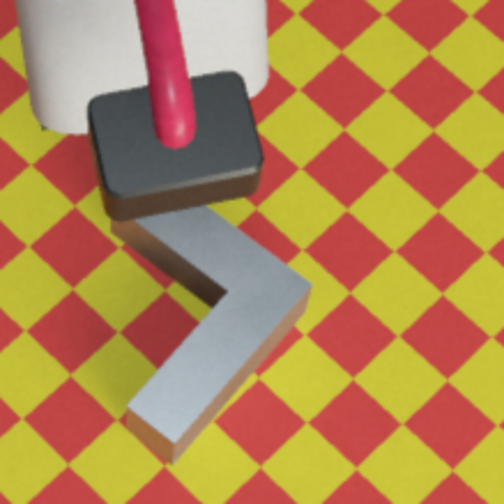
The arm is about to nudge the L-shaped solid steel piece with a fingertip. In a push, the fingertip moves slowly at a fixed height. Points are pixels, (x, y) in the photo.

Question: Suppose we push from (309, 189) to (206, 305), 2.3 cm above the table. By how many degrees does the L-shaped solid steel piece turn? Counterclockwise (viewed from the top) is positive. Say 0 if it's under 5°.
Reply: 0
